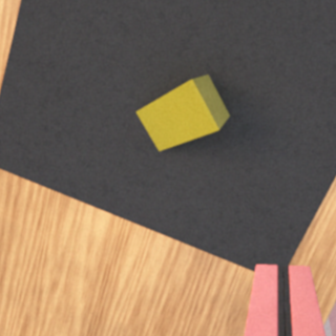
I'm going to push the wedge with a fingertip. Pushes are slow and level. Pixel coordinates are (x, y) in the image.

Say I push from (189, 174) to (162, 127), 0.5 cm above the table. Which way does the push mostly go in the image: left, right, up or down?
up

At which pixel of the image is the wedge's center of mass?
(188, 111)

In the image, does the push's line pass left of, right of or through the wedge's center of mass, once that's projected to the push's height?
Left of it

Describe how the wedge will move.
It slides, and turns clockwise by about 45° (seen from above).
